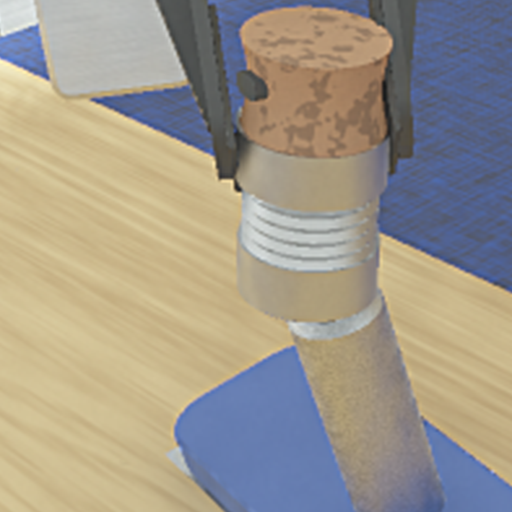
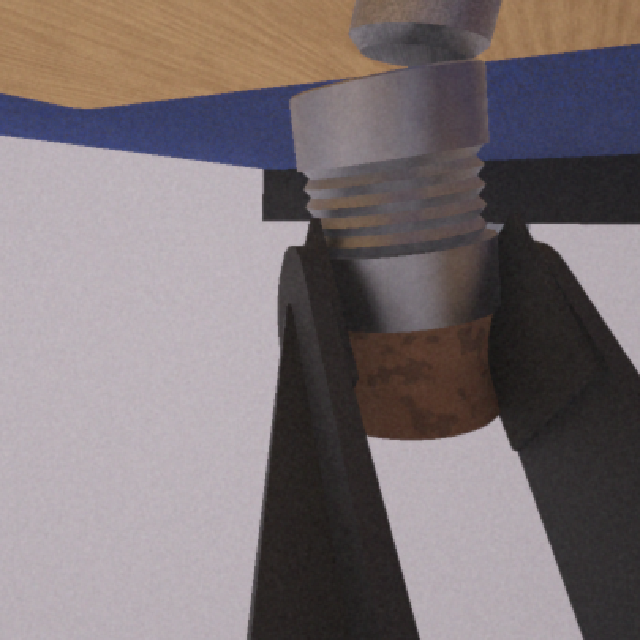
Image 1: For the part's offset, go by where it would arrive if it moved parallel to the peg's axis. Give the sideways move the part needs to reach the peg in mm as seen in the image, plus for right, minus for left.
+3.4 mm
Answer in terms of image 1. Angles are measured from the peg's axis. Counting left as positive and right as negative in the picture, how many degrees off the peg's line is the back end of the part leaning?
-17.9°
